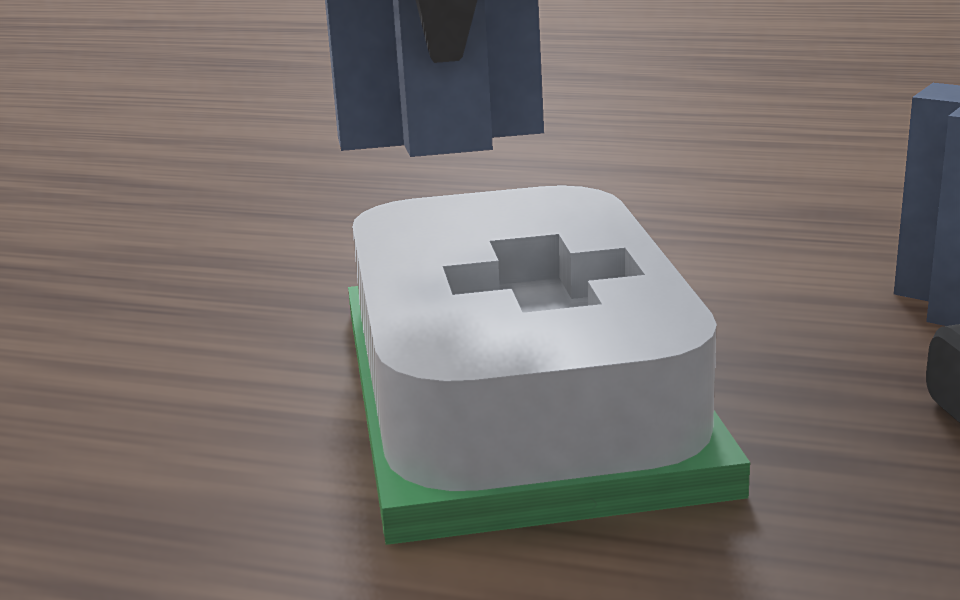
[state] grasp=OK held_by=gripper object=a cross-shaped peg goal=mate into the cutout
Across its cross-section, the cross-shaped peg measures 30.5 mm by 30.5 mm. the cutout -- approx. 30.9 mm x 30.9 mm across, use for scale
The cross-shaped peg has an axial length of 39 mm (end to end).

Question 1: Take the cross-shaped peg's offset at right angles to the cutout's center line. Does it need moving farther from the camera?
Yes.

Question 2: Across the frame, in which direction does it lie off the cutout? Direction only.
left

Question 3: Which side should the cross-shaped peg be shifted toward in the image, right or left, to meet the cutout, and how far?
Right, 15.2 mm

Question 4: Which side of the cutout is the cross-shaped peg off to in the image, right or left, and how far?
Left, 15.2 mm

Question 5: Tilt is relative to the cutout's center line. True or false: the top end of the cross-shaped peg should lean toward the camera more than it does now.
True

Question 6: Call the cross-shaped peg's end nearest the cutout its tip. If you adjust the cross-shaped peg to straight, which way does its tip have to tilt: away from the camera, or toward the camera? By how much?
Away from the camera, 6.0 degrees

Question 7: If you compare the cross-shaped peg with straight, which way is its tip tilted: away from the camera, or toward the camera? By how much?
Toward the camera, 6.0 degrees
